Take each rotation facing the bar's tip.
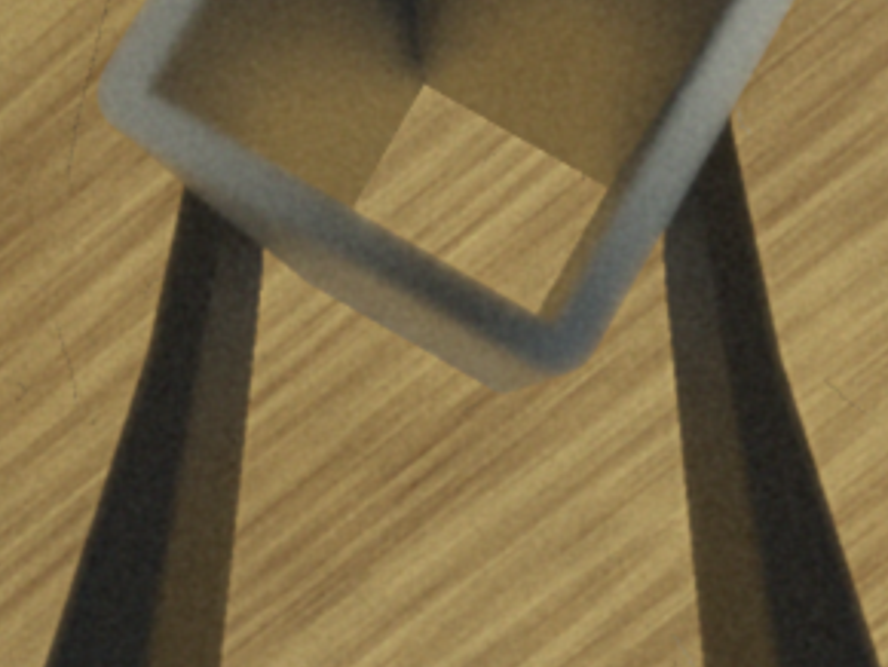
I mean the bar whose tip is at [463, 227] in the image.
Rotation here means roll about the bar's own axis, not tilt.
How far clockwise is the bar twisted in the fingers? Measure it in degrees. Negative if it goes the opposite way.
-30
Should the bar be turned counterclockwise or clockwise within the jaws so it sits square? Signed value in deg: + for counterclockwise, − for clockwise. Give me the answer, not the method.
-30
